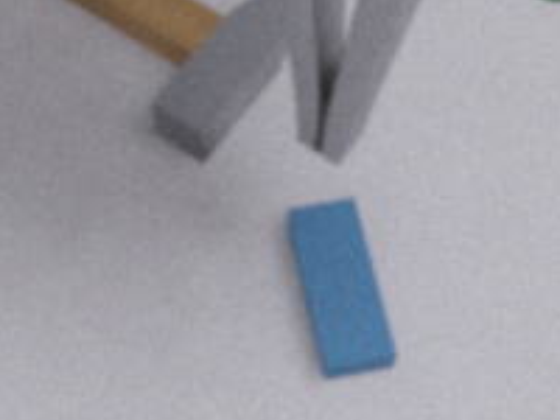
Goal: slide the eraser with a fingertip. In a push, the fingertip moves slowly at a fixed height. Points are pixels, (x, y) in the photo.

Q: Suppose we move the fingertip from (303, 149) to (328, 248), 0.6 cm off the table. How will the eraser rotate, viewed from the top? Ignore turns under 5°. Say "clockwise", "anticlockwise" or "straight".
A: straight
